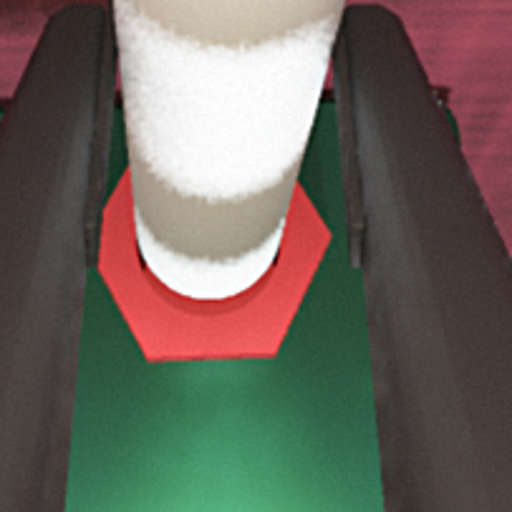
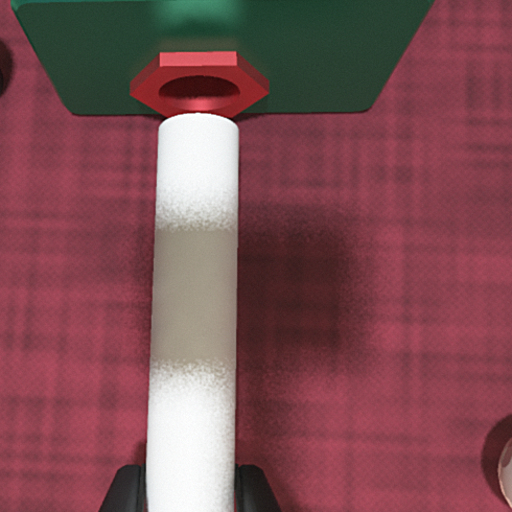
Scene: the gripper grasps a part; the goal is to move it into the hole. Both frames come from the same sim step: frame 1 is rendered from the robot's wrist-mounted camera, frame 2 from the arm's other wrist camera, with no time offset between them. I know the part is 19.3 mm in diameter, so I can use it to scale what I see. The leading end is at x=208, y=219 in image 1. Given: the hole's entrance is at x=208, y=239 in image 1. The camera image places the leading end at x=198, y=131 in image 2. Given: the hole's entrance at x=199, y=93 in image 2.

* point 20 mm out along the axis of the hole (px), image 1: x=207, y=198
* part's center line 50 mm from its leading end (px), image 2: x=193, y=339
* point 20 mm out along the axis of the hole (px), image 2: x=199, y=174
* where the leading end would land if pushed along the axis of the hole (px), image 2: x=198, y=94
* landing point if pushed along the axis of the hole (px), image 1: x=209, y=238
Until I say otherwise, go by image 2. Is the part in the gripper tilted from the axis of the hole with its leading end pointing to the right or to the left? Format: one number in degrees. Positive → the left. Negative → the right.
-1.4
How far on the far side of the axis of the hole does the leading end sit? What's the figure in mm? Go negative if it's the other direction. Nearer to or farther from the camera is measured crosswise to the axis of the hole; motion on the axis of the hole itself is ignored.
0.1
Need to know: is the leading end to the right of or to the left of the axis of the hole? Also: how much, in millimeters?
left, 0.1 mm
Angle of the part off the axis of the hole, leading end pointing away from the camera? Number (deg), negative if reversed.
3.4
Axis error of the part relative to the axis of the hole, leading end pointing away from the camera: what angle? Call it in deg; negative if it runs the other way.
3.4
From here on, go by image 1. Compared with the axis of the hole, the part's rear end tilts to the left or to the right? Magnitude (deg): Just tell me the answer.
right, 1.4°
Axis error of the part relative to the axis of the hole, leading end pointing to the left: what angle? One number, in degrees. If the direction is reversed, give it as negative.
1.4
